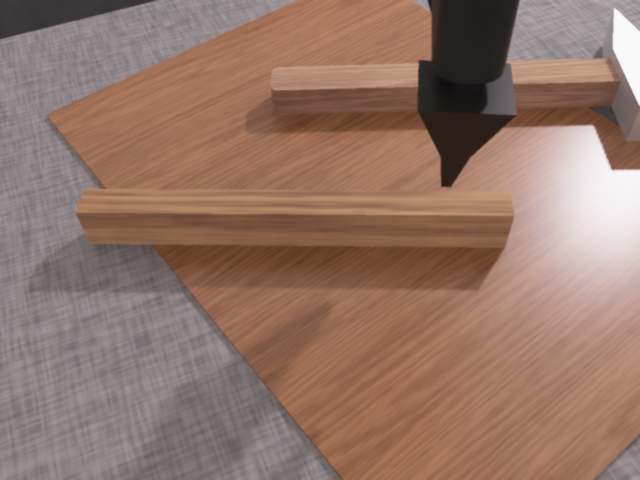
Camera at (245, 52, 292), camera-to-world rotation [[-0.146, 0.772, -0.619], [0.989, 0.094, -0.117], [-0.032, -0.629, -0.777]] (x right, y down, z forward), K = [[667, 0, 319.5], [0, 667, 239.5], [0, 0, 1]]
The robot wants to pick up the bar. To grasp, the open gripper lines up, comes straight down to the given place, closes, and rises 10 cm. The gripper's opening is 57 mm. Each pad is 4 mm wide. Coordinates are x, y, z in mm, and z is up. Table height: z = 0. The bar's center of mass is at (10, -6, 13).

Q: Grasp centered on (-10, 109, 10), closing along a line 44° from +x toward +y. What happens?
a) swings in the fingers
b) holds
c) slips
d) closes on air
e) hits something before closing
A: c
